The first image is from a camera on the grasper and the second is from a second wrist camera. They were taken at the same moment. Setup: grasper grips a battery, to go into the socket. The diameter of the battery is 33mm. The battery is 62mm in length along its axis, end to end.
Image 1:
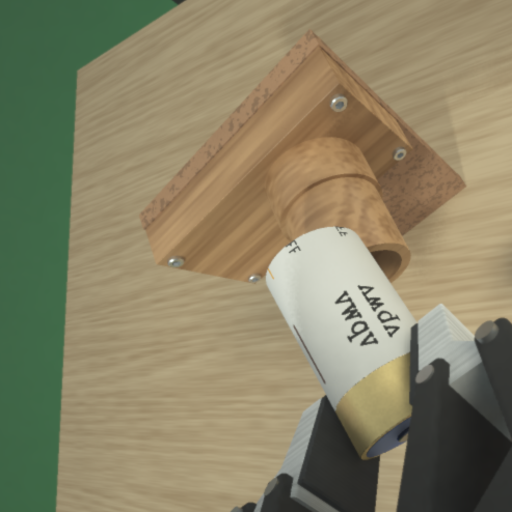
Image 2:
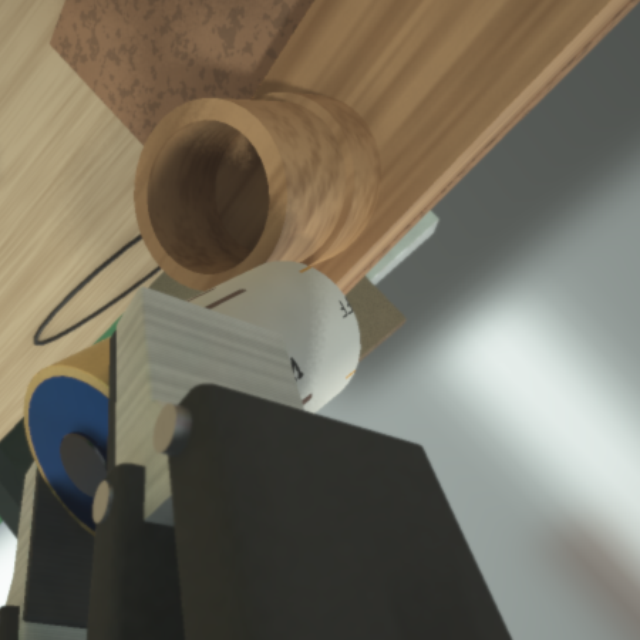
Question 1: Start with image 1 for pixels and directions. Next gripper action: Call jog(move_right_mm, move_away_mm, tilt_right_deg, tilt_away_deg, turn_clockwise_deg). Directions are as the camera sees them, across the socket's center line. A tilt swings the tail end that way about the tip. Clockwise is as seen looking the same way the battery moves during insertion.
jog(13.9, 34.6, -6, 4, 0)
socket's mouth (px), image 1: (364, 275)
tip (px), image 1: (315, 263)
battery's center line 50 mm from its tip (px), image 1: (394, 393)
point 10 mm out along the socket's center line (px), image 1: (374, 296)
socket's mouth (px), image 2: (204, 200)
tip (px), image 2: (289, 335)
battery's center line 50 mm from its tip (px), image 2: (136, 433)
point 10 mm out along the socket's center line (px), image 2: (179, 205)
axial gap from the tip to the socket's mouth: 6 mm
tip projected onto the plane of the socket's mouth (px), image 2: (300, 329)
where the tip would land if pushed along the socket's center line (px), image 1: (308, 249)
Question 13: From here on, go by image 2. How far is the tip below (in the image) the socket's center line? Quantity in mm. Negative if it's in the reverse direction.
+34
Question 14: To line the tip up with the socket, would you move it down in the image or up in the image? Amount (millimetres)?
up, 34 mm
